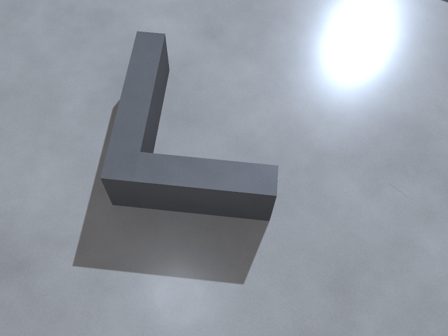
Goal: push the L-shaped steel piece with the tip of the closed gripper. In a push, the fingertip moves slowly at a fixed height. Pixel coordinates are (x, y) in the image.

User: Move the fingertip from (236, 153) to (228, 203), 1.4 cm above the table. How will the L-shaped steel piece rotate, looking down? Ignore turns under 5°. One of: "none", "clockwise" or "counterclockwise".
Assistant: clockwise
